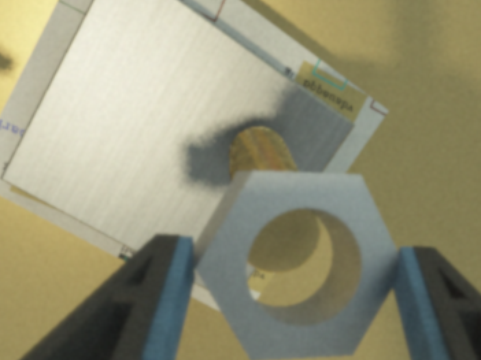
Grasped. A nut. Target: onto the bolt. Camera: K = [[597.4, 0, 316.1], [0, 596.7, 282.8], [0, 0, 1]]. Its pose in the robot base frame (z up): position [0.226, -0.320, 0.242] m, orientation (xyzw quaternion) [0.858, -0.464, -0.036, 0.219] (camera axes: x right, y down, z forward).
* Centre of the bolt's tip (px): (277, 233)
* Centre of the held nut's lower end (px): (282, 255)
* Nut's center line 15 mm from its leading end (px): (302, 266)
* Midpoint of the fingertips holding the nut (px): (296, 261)
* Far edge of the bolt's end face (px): (287, 270)
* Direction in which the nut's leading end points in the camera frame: [-0.28, -0.17, 0.94]
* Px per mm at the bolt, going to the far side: 4.3
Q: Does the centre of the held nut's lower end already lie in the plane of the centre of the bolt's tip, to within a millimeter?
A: No
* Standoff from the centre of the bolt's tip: 13.0 mm
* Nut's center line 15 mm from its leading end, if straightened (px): (290, 286)
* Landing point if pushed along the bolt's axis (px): (277, 233)
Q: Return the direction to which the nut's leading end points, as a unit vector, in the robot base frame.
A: [-0.28, -0.01, -0.96]
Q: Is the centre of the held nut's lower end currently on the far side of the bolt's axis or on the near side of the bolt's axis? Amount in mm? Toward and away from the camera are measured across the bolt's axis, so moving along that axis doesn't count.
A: Near side, 0.1 mm
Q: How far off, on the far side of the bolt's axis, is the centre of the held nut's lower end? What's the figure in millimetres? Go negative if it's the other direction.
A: -0.1
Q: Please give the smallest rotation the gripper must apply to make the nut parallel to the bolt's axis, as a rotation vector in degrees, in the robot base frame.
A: [1, -16, 0]
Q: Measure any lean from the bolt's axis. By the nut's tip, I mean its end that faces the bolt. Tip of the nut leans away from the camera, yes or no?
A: Yes
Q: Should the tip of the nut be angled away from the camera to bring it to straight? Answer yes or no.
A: no
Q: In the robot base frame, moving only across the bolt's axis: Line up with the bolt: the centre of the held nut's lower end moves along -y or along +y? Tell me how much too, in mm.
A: -y, 0.1 mm
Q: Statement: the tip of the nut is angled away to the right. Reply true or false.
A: false
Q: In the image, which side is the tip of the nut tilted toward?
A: Left
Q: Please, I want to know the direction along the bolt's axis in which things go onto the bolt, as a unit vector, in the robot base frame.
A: [0.00, 0.00, -1.00]
